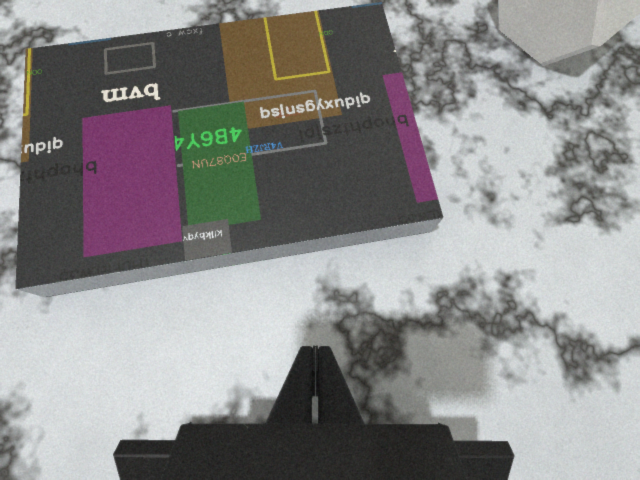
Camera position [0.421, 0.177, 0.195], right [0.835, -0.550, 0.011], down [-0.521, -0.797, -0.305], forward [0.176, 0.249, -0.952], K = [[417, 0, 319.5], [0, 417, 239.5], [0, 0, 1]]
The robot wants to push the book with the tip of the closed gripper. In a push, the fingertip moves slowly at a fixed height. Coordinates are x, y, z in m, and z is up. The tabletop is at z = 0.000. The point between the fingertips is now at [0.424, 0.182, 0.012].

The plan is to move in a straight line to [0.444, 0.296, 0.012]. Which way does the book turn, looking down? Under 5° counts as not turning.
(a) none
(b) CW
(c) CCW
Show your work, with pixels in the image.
The push goes from [315, 357] to [224, 137].
In the image, it goes mostly up.
The center of mass is at [225, 139].
The push's line passes through the center of mass.
Pushing up, through the center of mass, slides it with almost no turn.
Answer: a

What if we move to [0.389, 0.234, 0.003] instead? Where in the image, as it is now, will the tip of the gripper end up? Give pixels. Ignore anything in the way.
[189, 305]

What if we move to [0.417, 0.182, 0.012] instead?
[300, 367]
